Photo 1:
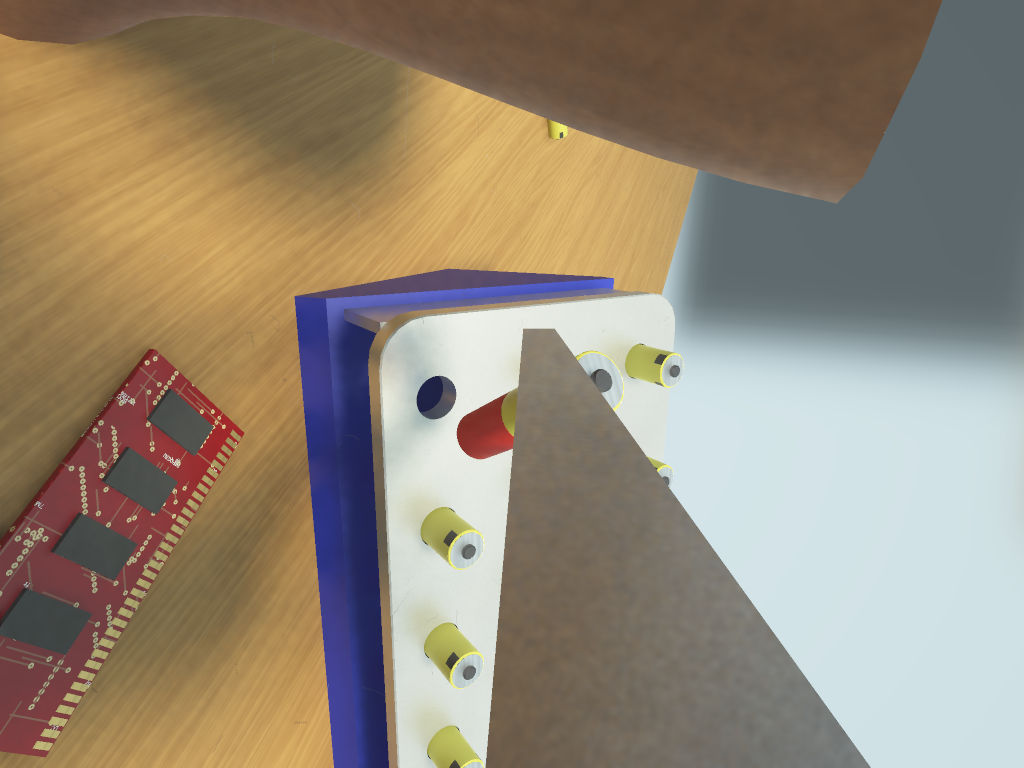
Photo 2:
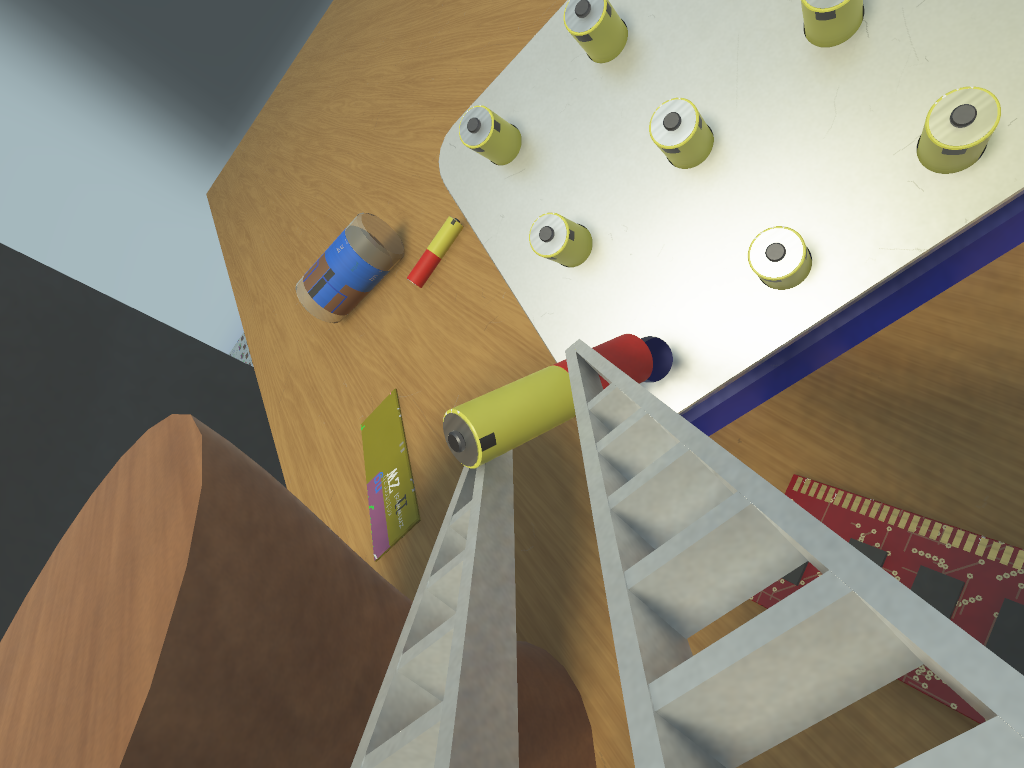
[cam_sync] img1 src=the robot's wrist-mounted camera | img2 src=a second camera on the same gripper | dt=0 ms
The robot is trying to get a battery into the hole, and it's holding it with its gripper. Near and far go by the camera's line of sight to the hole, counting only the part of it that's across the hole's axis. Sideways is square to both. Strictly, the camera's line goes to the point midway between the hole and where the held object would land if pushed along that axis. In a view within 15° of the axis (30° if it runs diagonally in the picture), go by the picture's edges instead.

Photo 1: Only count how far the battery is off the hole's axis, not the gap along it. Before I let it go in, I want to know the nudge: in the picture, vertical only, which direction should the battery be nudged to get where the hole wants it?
Up

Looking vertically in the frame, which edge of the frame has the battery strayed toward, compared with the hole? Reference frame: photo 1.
The bottom edge

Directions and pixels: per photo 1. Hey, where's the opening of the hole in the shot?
[436, 397]

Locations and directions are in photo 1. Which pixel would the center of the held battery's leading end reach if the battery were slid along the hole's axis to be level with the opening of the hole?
[430, 409]

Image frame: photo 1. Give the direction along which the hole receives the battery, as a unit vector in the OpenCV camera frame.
[-0.58, -0.23, 0.78]

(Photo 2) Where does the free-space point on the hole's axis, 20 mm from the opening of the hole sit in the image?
[621, 357]

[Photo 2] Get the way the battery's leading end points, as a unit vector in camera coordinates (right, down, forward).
[0.76, -0.33, 0.57]

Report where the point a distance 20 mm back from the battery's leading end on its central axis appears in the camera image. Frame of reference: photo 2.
[564, 390]

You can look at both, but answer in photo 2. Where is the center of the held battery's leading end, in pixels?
[633, 357]

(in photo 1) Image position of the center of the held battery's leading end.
[478, 435]

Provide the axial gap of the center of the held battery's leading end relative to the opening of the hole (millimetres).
21.8

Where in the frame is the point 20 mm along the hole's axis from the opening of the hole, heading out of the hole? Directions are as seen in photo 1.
[480, 420]

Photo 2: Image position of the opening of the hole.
[649, 359]

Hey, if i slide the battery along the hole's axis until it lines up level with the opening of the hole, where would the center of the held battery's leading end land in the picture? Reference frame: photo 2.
[662, 359]

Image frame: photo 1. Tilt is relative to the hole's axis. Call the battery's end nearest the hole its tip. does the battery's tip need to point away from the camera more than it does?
no

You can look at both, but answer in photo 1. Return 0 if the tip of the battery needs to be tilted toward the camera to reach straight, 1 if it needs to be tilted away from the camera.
0

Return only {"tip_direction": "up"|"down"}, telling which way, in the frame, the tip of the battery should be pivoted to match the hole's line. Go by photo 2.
{"tip_direction": "down"}

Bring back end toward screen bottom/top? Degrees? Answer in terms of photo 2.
Toward screen top, 20.0°
